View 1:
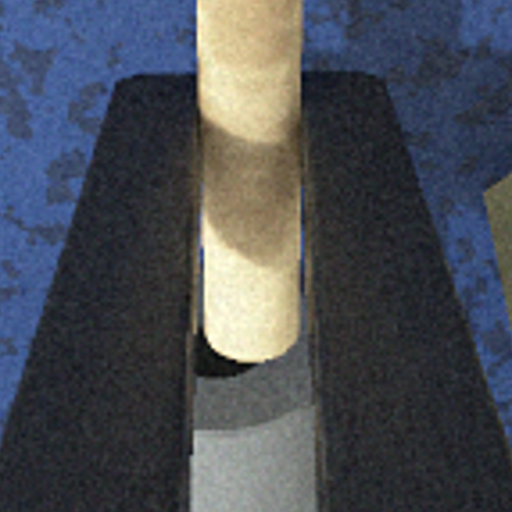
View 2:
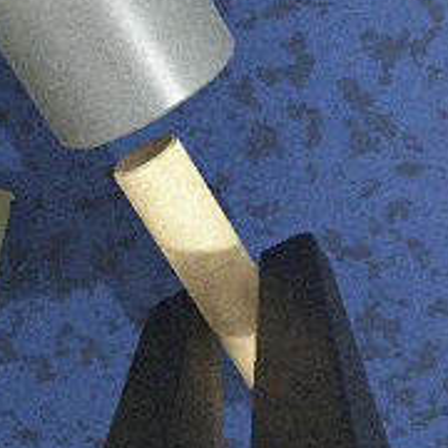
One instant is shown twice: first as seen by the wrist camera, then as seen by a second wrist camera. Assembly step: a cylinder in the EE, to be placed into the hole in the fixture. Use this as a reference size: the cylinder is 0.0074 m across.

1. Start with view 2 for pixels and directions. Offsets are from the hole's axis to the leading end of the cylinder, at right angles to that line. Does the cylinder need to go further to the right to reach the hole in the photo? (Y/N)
Y

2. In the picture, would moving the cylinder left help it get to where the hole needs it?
No

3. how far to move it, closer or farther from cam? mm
farther, 2.3 mm

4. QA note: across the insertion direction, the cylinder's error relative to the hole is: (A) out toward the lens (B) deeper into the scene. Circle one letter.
A
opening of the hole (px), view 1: x=217, y=344
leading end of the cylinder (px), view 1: x=252, y=331
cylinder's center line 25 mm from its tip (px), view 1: x=249, y=68
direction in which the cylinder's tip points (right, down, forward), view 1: [0.00, 0.86, 0.51]
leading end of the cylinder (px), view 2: x=143, y=153
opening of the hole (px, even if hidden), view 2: x=149, y=94
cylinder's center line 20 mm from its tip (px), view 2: x=241, y=309
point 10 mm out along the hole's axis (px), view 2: x=199, y=175
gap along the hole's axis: 4.2 mm
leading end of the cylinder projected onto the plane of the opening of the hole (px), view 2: x=121, y=117
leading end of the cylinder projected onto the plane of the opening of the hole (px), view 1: x=252, y=371

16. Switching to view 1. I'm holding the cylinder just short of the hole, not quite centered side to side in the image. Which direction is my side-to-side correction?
Leftward.
